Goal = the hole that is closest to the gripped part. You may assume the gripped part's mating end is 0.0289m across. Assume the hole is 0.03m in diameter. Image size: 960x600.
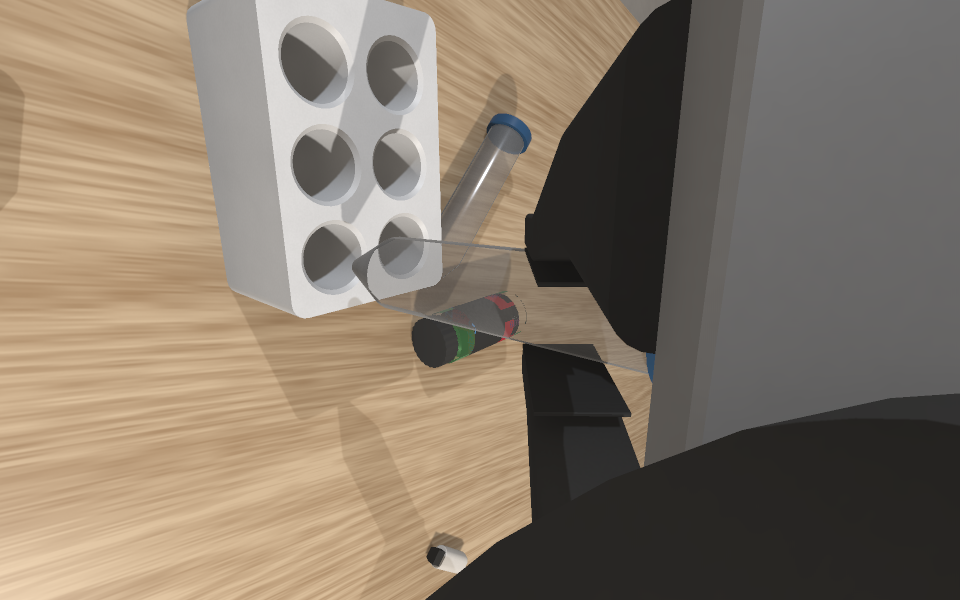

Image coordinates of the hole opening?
(336, 257)
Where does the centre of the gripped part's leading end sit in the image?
(359, 266)
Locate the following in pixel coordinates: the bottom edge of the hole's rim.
(329, 290)
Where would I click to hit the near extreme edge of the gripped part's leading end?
(352, 265)
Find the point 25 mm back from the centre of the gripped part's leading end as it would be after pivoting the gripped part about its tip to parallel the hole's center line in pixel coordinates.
(396, 275)
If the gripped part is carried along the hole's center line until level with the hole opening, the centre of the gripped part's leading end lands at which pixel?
(337, 261)
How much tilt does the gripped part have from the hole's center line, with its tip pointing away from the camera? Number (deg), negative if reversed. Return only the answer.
+1
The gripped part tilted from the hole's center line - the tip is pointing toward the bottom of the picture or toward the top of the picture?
Down
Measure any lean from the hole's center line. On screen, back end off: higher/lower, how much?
Higher, 2°
